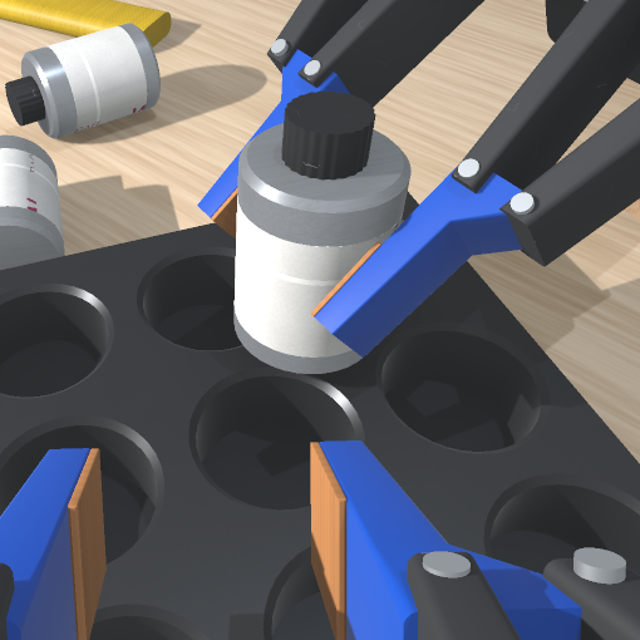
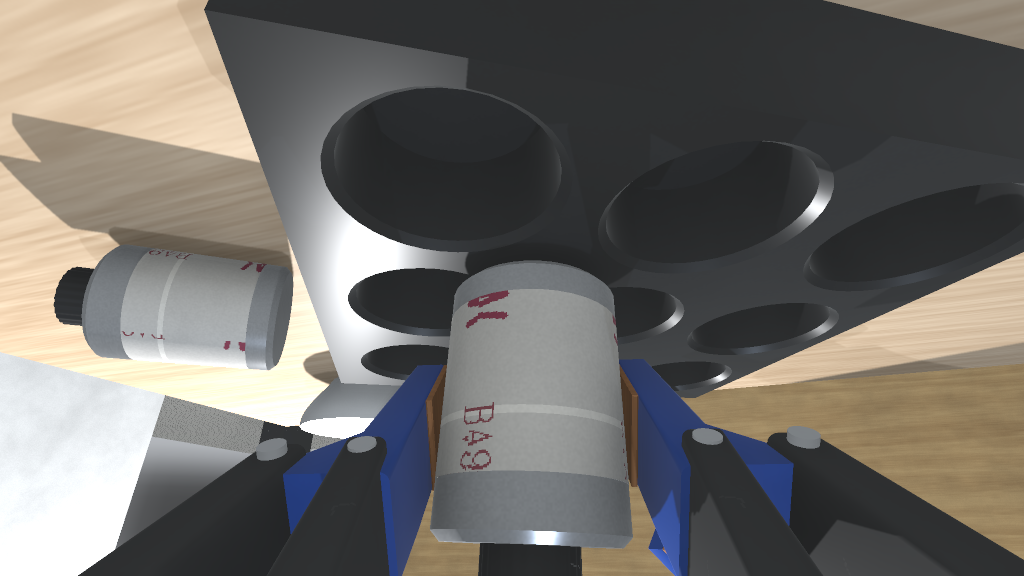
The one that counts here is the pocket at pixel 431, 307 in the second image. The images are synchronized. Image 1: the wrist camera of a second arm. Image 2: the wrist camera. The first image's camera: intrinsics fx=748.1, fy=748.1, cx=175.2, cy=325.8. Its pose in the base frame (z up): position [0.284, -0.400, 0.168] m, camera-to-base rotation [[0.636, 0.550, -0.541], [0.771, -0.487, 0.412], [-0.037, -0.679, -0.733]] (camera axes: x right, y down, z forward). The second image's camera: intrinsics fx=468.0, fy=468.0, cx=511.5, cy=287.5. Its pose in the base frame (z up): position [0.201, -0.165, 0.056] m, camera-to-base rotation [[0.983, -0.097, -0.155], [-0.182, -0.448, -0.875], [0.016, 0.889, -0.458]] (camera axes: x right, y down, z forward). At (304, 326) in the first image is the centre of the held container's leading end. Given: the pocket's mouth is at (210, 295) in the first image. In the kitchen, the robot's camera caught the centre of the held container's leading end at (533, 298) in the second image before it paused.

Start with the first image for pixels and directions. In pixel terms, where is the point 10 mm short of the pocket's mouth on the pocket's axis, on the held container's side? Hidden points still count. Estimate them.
(210, 272)

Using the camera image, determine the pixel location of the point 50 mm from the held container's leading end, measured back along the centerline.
(321, 185)

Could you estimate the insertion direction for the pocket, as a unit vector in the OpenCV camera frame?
[0.04, 0.68, 0.73]

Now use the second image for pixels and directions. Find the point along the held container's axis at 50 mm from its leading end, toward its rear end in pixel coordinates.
(530, 501)

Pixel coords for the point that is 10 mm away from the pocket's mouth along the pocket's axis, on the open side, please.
(429, 338)

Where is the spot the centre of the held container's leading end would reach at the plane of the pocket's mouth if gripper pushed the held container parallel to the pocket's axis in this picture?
(532, 283)

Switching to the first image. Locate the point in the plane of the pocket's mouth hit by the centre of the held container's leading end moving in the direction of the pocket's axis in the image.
(302, 337)

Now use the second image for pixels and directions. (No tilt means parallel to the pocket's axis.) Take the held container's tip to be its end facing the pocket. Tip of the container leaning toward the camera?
No

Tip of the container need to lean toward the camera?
Yes

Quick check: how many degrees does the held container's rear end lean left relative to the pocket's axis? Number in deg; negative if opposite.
3

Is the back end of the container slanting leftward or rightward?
It slants leftward.

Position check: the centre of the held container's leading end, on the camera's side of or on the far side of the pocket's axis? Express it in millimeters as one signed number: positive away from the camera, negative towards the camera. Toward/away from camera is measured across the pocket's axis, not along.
-17

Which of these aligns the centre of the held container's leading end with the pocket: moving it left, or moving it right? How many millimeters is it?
Left, 29 mm

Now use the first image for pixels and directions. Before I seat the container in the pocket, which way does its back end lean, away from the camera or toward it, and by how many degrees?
Away from the camera, by 3 degrees.

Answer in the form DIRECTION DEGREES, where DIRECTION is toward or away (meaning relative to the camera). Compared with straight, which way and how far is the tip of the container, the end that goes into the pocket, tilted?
toward 3
